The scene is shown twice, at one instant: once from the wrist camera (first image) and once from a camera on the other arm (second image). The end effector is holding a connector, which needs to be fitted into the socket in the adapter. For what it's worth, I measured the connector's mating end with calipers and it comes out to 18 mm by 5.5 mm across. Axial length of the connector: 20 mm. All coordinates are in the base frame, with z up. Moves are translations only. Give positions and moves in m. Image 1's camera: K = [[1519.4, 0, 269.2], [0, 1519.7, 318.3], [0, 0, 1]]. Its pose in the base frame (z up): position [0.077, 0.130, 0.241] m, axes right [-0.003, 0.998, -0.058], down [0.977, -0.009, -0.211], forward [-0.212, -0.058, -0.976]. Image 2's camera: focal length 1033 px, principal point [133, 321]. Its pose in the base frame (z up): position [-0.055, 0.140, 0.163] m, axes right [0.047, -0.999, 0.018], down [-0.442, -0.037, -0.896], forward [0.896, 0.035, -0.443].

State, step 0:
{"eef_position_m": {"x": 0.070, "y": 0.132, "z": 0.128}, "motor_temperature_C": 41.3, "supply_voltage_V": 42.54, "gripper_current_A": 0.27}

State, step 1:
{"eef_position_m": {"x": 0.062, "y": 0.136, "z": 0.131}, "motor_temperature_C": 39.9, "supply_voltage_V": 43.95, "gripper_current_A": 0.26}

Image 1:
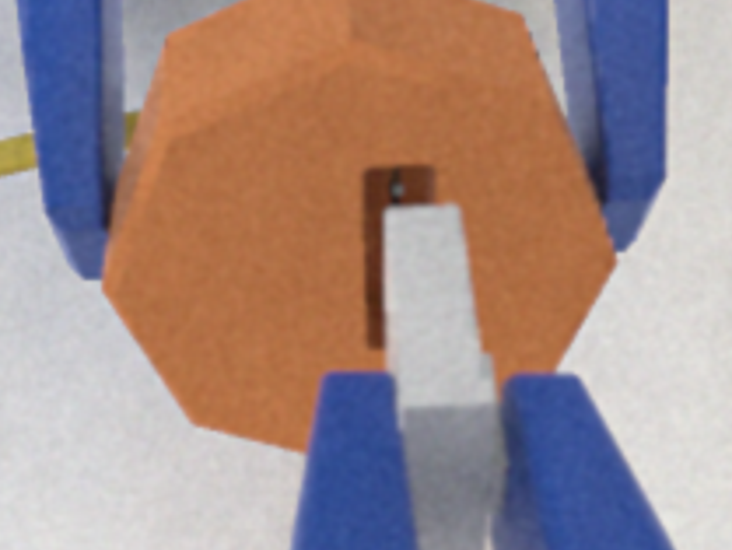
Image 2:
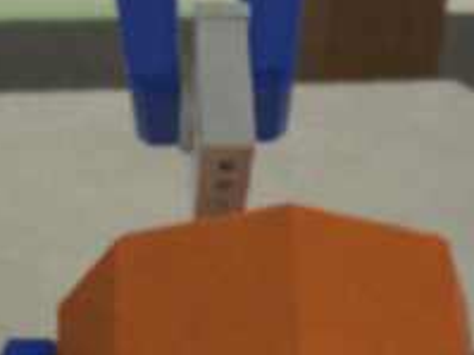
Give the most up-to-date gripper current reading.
0.26 A
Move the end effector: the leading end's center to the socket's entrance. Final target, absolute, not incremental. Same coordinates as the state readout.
{"x": 0.058, "y": 0.135, "z": 0.123}
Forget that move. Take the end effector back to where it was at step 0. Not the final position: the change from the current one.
{"x": 0.008, "y": -0.004, "z": -0.003}
